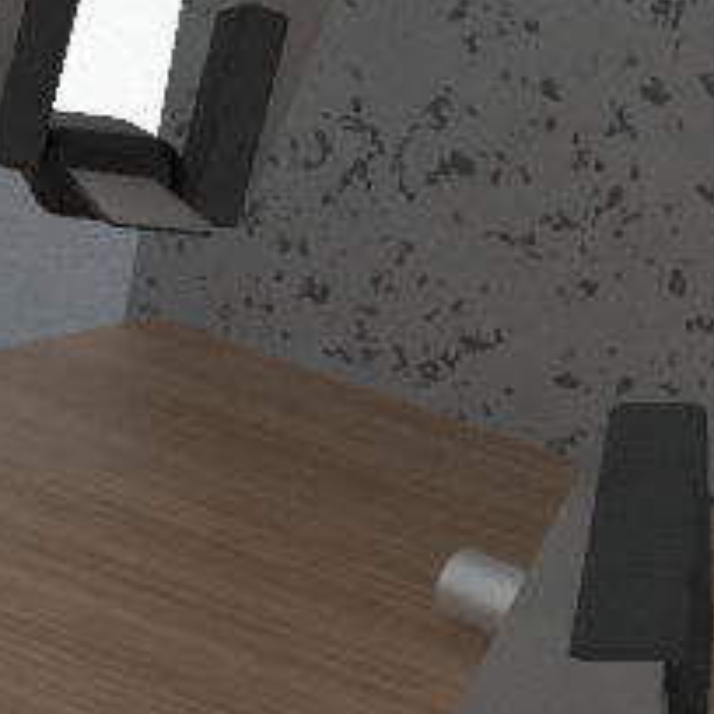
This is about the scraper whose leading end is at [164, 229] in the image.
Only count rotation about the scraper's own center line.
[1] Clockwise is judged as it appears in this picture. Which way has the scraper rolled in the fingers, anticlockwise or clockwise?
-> anticlockwise
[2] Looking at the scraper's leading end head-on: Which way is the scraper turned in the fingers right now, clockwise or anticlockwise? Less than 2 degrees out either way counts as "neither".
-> anticlockwise
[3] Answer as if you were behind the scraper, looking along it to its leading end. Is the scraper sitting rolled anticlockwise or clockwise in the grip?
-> clockwise
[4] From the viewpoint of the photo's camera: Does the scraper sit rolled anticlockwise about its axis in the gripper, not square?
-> yes
